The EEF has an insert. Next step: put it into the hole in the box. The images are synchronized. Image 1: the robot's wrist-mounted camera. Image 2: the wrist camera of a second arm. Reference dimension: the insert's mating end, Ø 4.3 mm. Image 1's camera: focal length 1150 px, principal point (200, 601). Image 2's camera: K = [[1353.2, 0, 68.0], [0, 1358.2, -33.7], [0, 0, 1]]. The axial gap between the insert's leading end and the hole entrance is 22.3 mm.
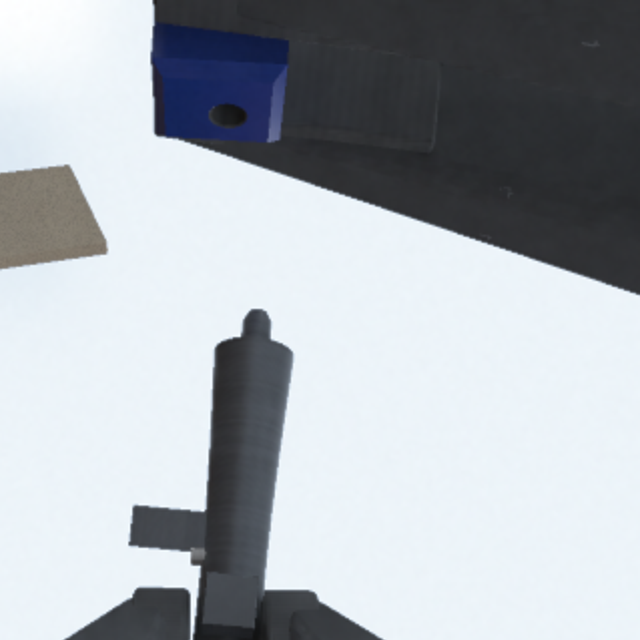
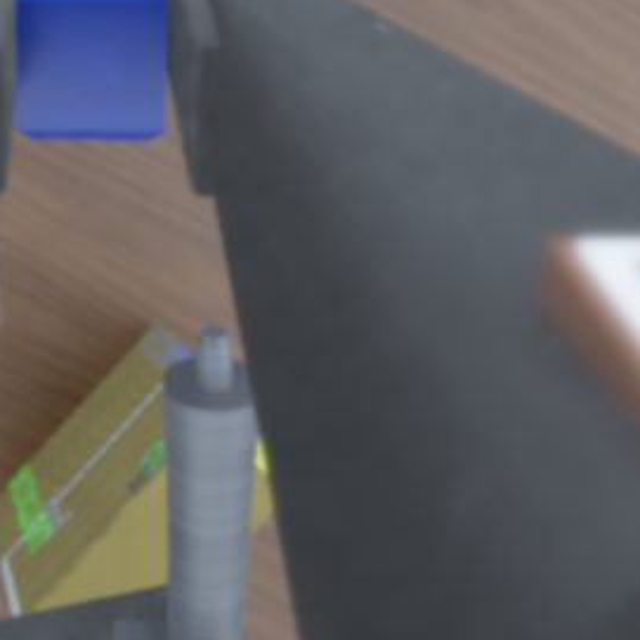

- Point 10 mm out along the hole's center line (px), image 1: (224, 182)
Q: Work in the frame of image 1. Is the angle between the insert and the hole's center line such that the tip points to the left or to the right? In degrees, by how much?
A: 2 degrees right
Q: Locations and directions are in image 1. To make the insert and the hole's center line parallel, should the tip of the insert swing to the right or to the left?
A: Left
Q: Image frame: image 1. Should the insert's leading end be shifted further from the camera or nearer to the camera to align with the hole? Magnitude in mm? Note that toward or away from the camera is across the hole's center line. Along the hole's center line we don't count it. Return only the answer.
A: 13 mm nearer
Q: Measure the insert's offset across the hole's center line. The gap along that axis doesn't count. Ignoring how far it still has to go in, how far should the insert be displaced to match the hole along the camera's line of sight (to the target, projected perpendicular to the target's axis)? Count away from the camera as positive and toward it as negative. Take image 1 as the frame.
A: -13 mm
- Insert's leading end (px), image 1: (258, 313)
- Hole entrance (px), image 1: (228, 116)
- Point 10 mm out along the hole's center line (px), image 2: (99, 206)
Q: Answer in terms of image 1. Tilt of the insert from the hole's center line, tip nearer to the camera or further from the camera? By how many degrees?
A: 0 degrees
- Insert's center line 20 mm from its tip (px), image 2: (209, 487)
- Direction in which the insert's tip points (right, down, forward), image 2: [0.00, -0.97, -0.26]
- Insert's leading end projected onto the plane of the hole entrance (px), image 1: (265, 173)
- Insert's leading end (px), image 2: (214, 331)
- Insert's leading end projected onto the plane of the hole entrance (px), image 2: (219, 142)
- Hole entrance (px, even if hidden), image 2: (100, 122)
